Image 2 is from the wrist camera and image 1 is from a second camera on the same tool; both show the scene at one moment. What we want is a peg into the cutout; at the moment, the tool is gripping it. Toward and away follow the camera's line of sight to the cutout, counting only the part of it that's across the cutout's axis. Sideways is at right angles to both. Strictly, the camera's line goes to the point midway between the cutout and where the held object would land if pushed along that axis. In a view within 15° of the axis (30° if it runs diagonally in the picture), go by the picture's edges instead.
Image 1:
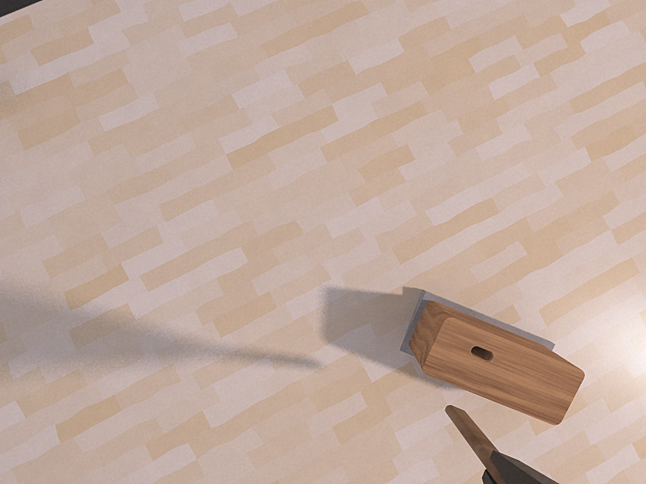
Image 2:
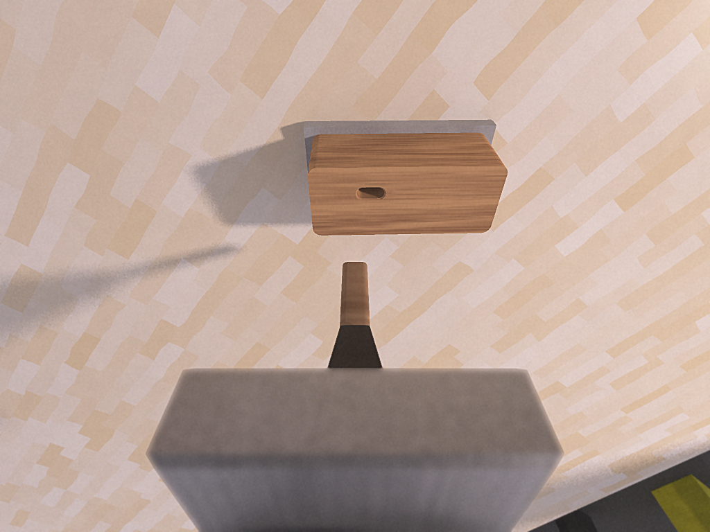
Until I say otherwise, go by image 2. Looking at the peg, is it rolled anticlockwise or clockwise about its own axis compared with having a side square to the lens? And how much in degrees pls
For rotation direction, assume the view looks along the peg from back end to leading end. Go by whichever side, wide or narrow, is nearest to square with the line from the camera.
0 degrees
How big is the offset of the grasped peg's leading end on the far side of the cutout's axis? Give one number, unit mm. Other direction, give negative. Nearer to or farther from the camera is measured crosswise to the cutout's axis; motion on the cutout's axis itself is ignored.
+24.0
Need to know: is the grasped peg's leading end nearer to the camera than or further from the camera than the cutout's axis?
further
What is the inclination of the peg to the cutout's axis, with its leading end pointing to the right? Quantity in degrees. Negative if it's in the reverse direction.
+1
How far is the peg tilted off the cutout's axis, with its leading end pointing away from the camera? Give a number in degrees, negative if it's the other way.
+6
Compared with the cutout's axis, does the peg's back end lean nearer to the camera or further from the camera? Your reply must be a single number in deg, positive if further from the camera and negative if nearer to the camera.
-6
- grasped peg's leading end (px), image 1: [455, 411]
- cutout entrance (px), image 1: [481, 353]
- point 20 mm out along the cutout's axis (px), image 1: [506, 376]
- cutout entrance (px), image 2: [370, 193]
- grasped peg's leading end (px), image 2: [354, 265]
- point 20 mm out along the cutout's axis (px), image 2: [374, 228]
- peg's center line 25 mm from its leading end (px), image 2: [354, 313]
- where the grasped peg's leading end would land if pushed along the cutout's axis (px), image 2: [354, 247]
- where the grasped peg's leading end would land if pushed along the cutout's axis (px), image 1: [446, 397]
